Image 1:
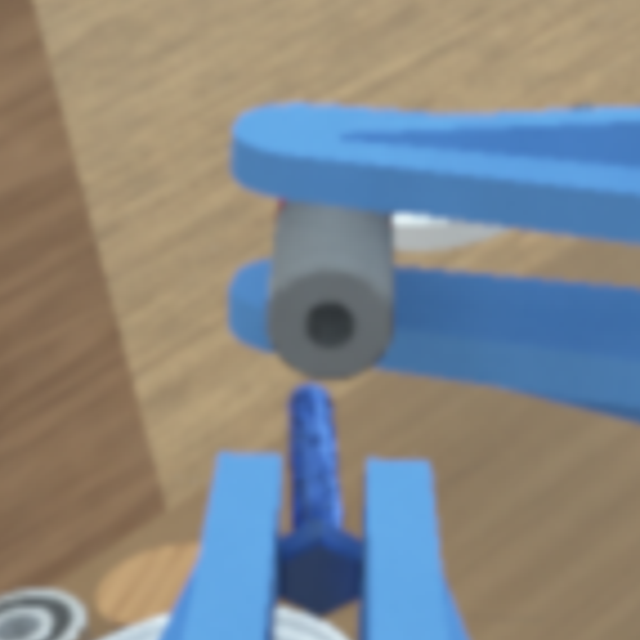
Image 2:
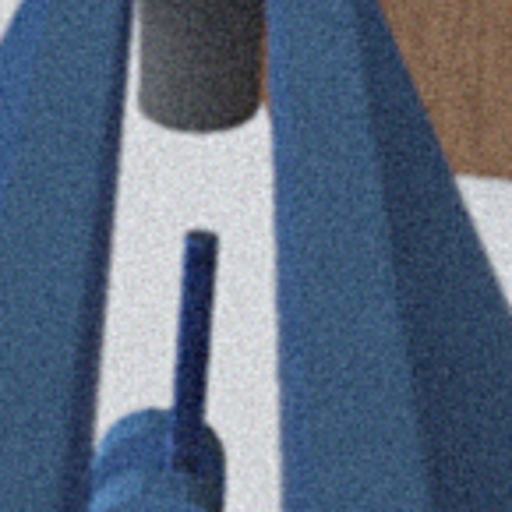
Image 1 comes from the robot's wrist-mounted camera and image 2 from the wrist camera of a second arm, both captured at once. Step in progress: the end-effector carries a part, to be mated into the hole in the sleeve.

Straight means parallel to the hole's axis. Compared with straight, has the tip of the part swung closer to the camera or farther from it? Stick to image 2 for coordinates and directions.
farther
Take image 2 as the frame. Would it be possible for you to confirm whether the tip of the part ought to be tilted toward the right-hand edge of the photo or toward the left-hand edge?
It ought to be tilted toward the left-hand edge.
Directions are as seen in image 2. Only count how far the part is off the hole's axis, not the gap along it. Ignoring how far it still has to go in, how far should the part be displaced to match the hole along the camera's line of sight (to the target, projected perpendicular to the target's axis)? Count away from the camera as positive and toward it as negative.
-1.1 mm
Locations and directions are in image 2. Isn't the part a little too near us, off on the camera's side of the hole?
No
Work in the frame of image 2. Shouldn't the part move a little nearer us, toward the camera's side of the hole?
Yes
